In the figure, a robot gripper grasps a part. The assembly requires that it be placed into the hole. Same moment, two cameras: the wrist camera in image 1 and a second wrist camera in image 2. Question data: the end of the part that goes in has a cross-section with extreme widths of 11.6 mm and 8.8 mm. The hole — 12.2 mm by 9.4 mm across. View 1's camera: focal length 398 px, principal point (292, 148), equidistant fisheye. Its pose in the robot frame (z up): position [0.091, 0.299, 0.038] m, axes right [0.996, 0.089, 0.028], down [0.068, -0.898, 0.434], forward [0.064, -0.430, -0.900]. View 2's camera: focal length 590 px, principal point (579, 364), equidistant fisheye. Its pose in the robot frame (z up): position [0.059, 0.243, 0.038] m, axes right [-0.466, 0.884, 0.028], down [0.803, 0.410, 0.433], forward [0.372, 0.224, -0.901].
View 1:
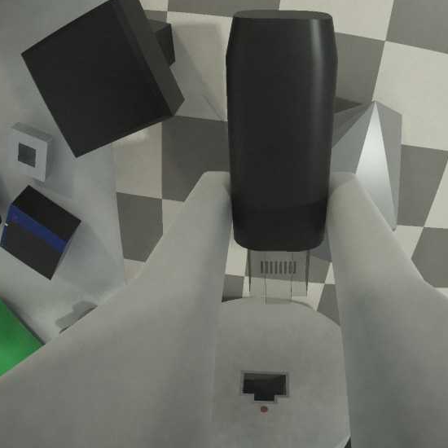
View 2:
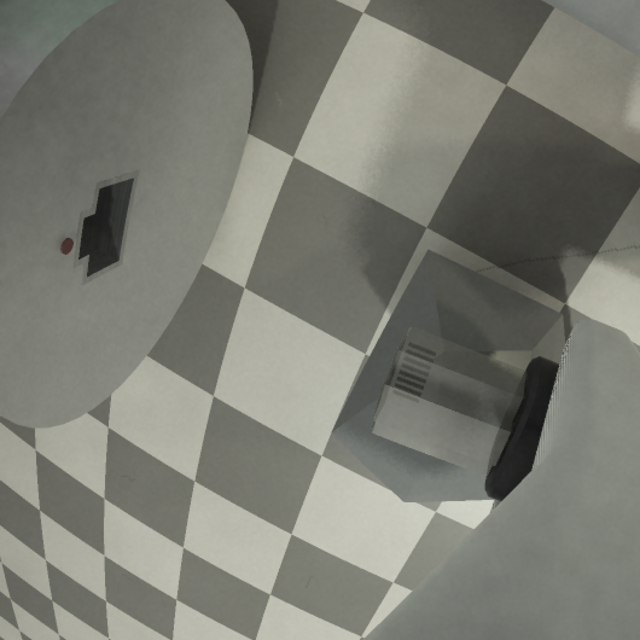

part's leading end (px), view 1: (278, 285)
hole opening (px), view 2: (109, 226)
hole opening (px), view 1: (264, 384)
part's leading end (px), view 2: (389, 379)
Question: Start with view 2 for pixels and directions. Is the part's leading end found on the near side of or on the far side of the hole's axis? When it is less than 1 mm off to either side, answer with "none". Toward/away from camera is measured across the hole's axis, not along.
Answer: none
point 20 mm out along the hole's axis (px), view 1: (267, 345)
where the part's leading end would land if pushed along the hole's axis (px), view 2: (102, 237)
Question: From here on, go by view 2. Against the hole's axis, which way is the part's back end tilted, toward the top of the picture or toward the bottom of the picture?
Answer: up
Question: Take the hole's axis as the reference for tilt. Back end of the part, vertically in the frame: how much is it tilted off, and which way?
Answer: 3°, up
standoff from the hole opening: 0.0435 m
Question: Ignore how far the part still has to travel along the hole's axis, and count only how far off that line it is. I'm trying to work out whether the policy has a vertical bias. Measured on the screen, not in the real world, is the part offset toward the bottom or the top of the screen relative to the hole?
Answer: Bottom
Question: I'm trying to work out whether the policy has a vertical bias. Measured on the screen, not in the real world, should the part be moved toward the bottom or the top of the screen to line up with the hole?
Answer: Top
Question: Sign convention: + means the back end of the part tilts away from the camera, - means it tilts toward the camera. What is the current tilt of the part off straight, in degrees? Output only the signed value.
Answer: -2
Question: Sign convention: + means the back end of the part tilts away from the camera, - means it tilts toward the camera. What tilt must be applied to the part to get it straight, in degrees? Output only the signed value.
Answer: +2
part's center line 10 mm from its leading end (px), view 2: (469, 409)
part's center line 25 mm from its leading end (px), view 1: (279, 184)
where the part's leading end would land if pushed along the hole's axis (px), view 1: (268, 387)
